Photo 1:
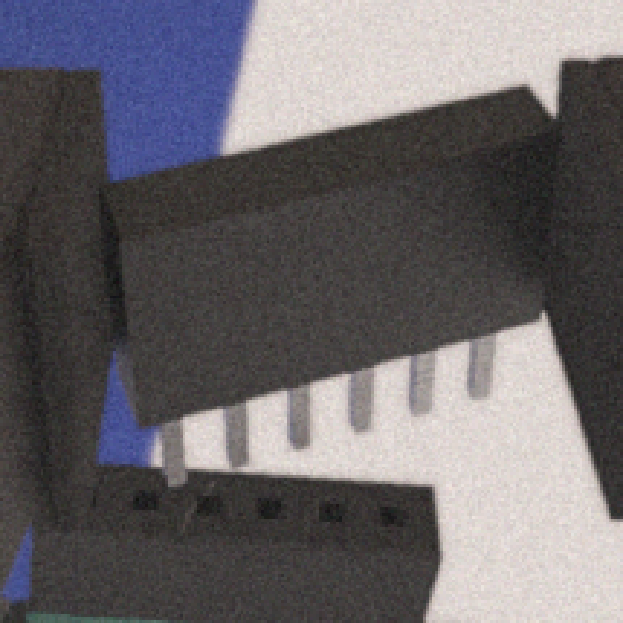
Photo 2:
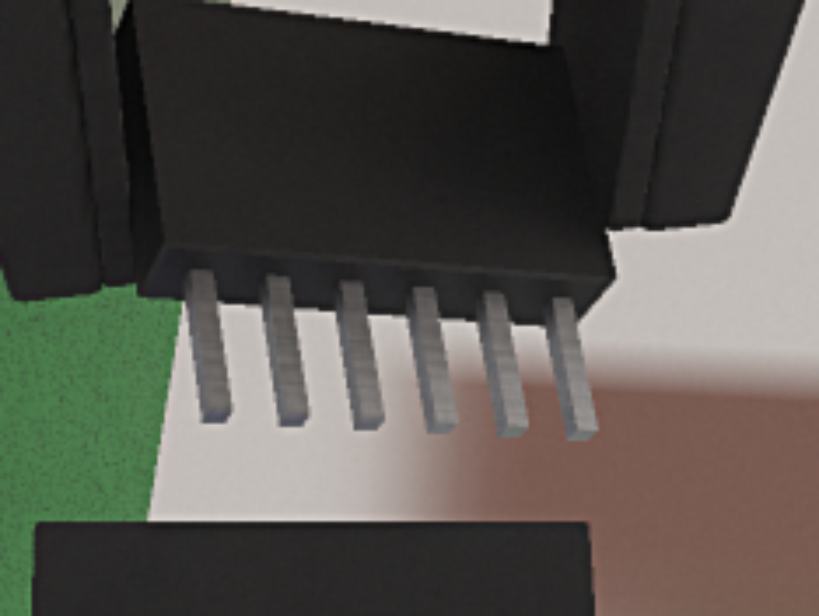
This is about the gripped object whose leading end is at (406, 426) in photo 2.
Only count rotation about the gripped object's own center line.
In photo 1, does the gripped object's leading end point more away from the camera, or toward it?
away

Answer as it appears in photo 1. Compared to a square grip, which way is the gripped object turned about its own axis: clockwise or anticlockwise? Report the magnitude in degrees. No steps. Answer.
19 degrees anticlockwise
